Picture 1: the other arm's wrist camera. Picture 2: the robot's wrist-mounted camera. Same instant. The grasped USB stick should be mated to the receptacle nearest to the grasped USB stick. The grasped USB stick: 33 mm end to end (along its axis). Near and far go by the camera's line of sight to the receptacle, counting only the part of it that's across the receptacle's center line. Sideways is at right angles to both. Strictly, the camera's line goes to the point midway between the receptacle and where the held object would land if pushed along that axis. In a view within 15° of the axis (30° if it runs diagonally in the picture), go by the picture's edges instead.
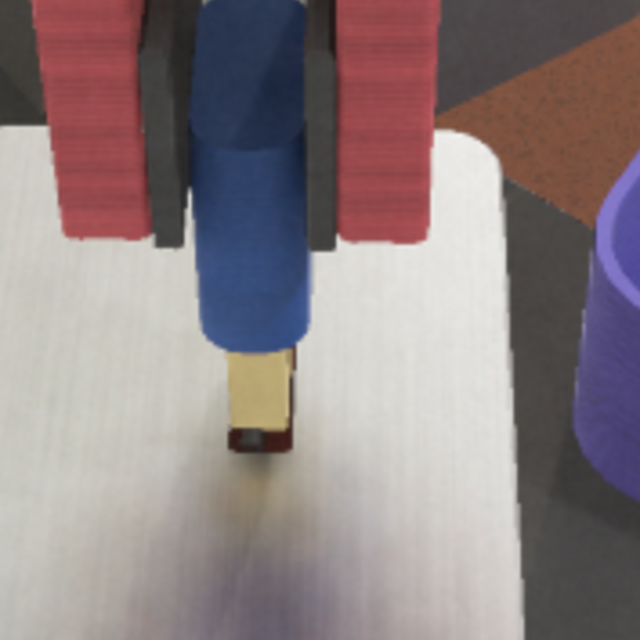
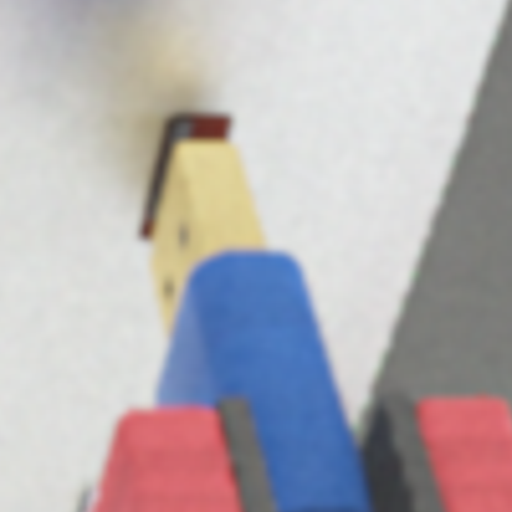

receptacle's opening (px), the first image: (263, 390)
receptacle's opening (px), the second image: (185, 179)
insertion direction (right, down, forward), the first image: [0.01, 0.69, 0.72]
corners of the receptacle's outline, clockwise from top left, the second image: (166, 113), (237, 113), (202, 242), (134, 242)
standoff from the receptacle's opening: 2 mm
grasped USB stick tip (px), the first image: (262, 371)
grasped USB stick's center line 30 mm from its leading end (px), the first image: (251, 101)
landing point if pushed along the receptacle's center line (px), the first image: (263, 390)
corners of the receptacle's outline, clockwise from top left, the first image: (235, 330), (297, 331), (292, 453), (227, 452)
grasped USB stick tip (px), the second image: (191, 203)
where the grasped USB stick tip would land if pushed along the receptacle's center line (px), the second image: (185, 179)
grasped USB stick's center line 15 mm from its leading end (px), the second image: (234, 365)
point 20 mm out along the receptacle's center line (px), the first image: (256, 221)
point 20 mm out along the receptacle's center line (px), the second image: (242, 395)
